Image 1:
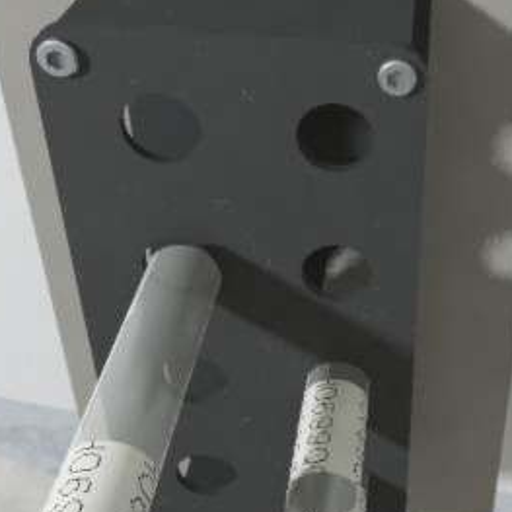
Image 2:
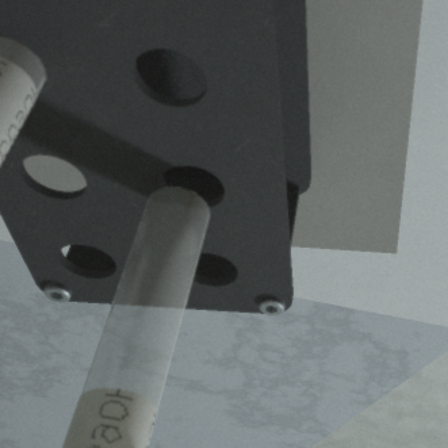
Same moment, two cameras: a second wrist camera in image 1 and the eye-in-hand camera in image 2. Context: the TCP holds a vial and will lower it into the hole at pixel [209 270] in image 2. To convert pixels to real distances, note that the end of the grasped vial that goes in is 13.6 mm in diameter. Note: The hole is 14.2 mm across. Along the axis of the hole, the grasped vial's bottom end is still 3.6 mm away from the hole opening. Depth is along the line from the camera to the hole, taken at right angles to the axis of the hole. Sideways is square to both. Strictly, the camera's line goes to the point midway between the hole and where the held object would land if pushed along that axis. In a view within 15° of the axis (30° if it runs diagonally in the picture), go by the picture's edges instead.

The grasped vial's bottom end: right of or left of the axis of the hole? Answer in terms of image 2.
Left
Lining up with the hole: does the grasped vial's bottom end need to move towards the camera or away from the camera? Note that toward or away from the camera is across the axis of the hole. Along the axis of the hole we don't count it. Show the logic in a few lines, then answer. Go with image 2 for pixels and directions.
Image 2: tip at [180, 205], hole at [209, 270]
Image 1: tip at [185, 270], hole at [161, 129]
Let g be the gap along the axis, d the offset away from image 2's camera, and s the offset to the right in image 2
s ≈ -10.6 mm
In image 2 it looks -12.7 mm out along the axis: 0.82 g + 0.57 d + 0.02 s = -12.7
In image 1 it looks 22.2 mm out along the axis: 0.55 g - 0.82 d + 0.17 s = 22.2
Solving: g = 3.5 mm, d = -26.9 mm
Answer: Away
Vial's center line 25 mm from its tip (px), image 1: [152, 360]
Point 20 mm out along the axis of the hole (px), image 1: [129, 189]
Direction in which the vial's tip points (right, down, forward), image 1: [-0.03, -0.58, 0.82]
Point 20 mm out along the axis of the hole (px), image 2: [193, 337]
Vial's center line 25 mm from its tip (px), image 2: [152, 297]
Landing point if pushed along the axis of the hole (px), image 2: [183, 193]
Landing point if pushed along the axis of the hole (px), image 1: [190, 259]
